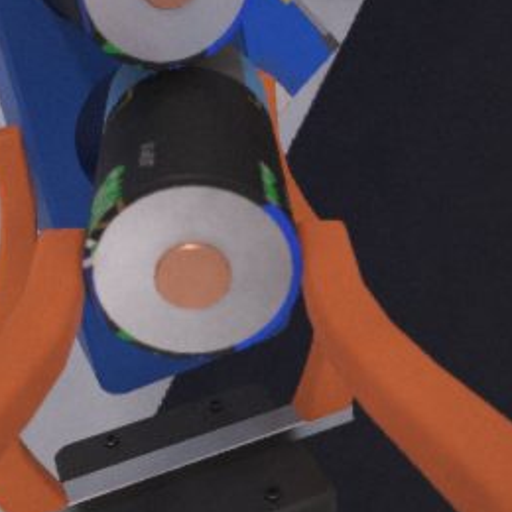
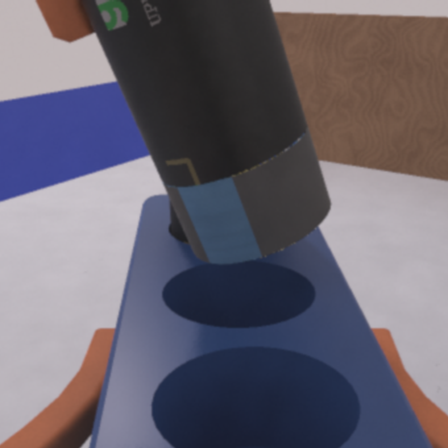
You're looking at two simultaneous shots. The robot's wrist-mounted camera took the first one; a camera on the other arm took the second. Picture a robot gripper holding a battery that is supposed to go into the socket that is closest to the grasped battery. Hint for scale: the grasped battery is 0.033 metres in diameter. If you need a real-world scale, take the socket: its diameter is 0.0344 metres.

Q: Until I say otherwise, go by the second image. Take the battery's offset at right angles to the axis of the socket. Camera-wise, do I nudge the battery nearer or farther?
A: nearer
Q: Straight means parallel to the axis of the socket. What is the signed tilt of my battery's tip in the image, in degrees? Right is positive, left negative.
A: 20°
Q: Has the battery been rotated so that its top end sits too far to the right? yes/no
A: no
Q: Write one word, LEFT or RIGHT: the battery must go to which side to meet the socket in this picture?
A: LEFT
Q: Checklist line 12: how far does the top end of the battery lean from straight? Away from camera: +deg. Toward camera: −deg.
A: -4°
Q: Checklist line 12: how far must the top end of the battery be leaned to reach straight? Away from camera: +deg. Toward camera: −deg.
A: 4°
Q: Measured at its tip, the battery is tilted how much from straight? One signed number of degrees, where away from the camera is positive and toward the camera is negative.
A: +4°
